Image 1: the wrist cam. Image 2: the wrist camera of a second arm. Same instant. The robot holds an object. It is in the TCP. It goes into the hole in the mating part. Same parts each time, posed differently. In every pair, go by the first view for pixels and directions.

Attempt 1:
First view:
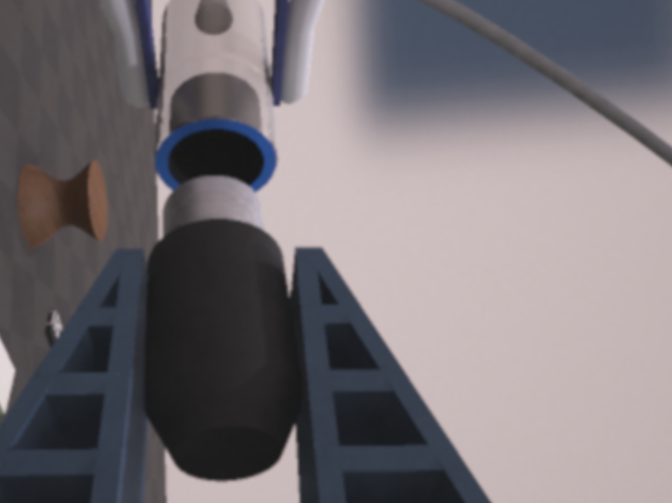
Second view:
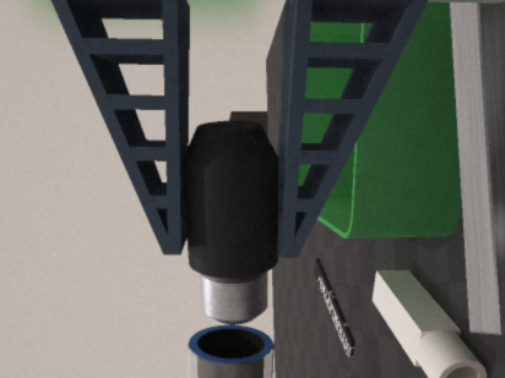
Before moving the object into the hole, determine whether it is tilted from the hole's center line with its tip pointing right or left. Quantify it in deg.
2° left
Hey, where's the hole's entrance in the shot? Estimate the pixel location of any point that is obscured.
x=216, y=163
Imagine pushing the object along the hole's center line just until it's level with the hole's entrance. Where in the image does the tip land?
x=211, y=170
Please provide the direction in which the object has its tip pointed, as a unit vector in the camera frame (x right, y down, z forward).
[-0.07, -0.68, 0.73]

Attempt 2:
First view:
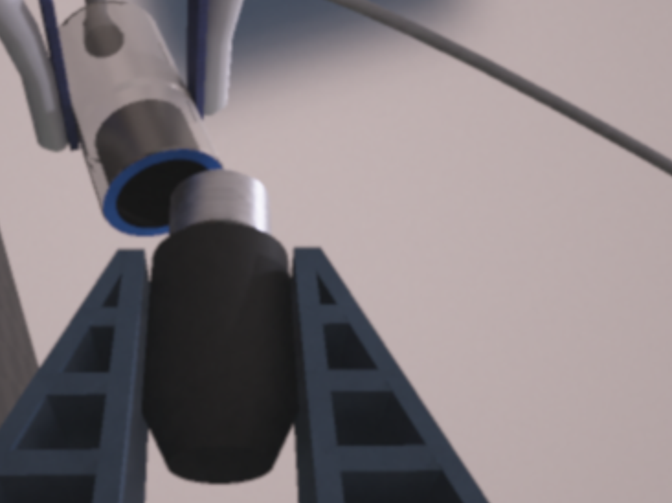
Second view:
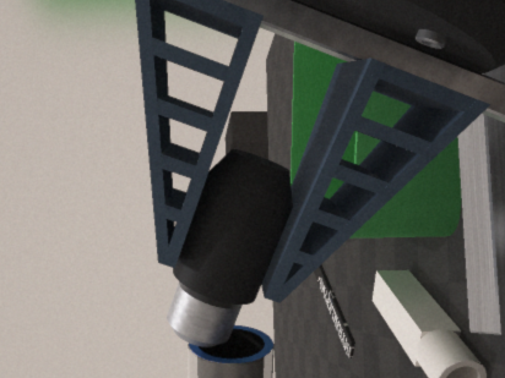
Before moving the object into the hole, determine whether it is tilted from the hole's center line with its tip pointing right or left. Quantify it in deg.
19° right
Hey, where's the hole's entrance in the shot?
x=165, y=195
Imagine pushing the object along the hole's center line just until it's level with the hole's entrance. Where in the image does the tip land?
x=216, y=182
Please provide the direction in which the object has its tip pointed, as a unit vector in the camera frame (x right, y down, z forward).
[-0.01, -0.77, 0.64]
